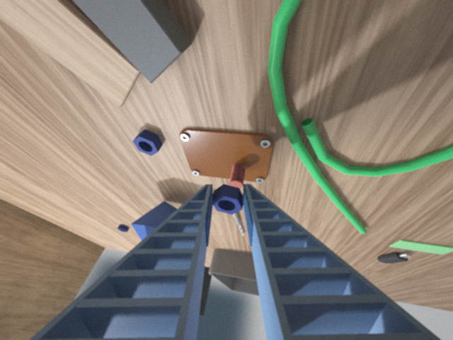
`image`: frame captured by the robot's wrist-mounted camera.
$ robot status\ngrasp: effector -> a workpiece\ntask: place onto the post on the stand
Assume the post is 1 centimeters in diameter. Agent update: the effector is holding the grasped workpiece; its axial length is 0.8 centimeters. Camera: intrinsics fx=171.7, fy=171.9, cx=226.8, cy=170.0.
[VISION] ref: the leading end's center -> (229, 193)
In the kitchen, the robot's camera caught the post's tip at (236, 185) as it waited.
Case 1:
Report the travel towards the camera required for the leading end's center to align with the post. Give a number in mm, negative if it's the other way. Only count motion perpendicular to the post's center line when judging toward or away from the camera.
-9.2
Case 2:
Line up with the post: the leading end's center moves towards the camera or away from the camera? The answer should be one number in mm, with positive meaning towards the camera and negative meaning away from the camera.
-9.2
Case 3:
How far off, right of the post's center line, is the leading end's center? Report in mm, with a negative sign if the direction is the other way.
-3.2
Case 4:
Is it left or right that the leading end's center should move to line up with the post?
Right
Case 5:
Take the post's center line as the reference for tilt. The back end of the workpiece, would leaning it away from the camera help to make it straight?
Yes
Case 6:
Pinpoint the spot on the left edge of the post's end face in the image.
(229, 183)
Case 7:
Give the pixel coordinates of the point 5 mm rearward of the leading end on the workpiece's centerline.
(227, 200)
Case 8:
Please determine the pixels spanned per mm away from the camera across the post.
0.8
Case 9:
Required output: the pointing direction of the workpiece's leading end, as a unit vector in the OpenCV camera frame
[0.19, -0.69, 0.70]
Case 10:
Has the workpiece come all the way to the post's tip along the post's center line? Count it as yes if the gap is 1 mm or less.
No
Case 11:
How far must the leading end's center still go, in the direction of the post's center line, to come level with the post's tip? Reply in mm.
13.4 mm
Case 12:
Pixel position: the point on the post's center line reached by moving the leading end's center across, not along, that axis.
(232, 202)
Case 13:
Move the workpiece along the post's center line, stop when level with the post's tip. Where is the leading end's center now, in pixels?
(232, 176)
